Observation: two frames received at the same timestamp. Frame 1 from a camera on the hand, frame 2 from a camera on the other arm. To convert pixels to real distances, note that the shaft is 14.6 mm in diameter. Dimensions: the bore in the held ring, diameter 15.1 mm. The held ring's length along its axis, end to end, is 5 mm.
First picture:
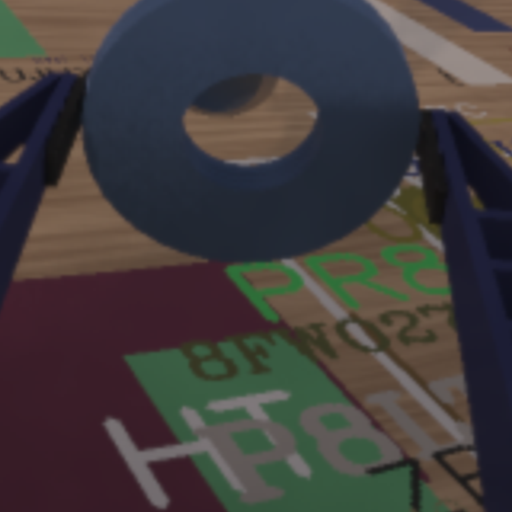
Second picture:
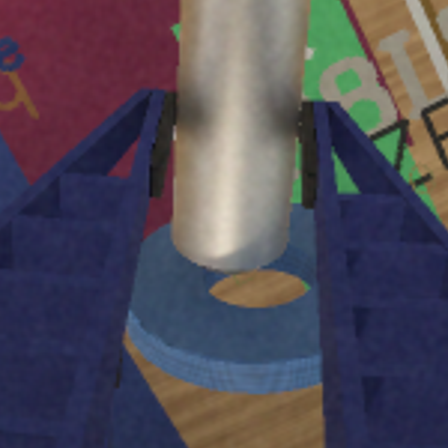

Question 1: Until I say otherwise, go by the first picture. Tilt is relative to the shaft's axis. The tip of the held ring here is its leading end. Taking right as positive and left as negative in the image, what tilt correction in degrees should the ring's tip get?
5.8°

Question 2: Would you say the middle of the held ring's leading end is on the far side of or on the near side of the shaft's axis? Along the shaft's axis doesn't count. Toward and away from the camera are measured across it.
Far side
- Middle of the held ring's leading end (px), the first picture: (249,109)
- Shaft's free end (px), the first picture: (215,72)
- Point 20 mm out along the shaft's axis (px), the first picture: (199,176)
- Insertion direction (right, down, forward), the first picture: [0.05, -0.47, 0.88]
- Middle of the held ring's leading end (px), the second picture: (259,272)
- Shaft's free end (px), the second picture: (228,250)
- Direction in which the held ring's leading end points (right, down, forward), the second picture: [-0.04, -0.92, -0.40]
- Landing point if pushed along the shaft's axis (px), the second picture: (261,244)
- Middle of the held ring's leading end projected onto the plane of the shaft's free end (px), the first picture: (251,88)
